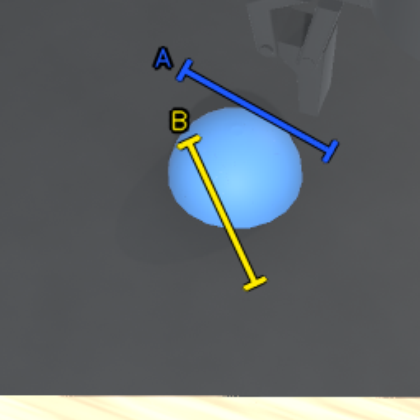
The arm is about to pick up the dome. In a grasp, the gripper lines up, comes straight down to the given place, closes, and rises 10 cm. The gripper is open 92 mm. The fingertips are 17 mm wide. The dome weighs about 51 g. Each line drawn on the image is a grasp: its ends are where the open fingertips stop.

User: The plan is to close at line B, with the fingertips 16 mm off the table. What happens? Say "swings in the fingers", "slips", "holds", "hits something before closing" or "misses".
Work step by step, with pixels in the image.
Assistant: Open fingertips: [188, 142] and [255, 283]
Way in: a finger hits the dome at [204, 121].
Answer: hits something before closing
